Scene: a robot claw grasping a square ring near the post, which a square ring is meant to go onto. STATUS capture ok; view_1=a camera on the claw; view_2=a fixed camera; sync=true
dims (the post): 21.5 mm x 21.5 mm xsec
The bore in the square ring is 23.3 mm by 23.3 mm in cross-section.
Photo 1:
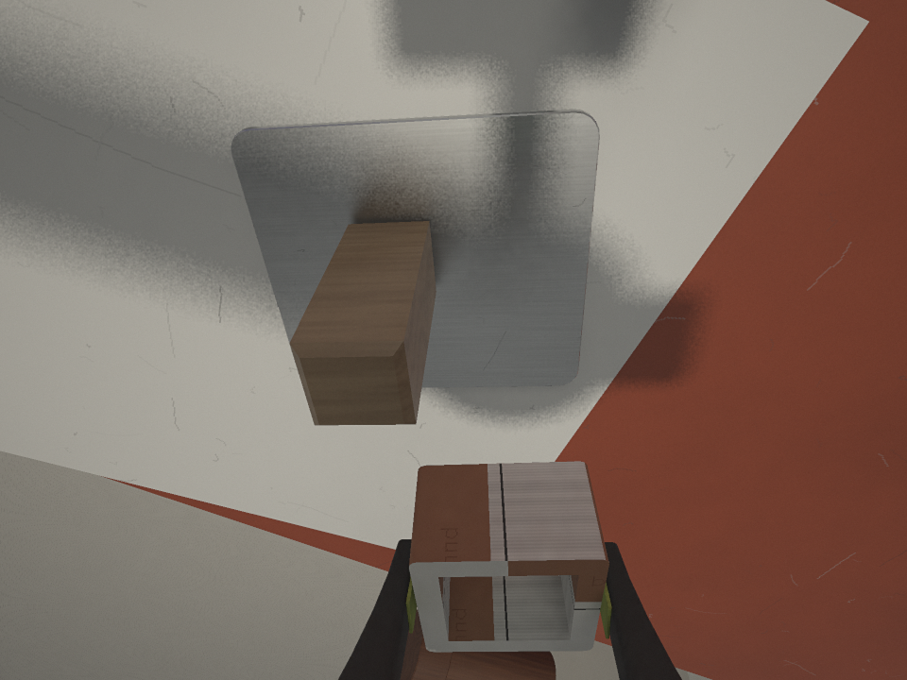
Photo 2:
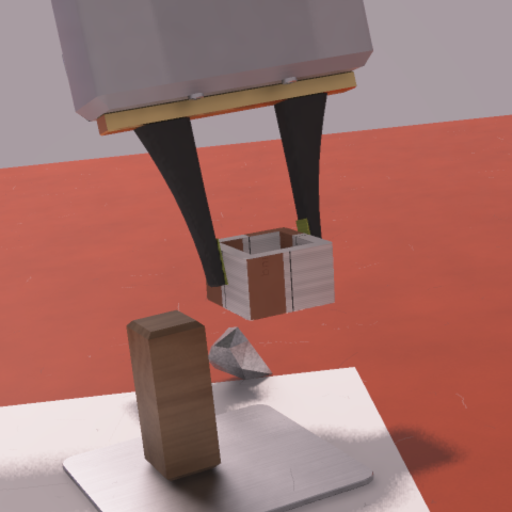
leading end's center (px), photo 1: (502, 513)
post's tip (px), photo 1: (354, 392)
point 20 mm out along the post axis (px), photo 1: (329, 474)
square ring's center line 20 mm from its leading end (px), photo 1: (508, 609)
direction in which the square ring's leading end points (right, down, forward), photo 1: [0.02, -0.60, 0.80]
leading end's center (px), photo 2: (269, 300)
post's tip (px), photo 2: (164, 320)
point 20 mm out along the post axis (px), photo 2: (157, 266)
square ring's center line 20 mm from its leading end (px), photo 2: (266, 243)
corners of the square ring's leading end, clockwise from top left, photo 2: (205, 299), (287, 282), (337, 302), (249, 321)
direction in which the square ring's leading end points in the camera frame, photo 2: [0.09, 0.96, 0.26]
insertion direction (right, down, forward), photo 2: [0.13, 0.96, 0.26]
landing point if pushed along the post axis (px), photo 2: (271, 320)
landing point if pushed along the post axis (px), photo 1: (502, 486)

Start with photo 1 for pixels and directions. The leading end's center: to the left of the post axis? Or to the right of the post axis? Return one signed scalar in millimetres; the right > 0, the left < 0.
+32.4

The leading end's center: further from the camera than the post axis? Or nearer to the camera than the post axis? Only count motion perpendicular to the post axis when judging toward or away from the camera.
further

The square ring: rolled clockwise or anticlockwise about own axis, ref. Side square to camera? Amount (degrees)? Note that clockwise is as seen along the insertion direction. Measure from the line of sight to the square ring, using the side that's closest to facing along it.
clockwise, 1 deg

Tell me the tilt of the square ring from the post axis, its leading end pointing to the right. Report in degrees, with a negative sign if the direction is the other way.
-2

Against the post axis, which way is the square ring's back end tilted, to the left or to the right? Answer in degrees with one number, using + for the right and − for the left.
+2

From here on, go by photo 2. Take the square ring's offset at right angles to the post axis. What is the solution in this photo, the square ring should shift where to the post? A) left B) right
A
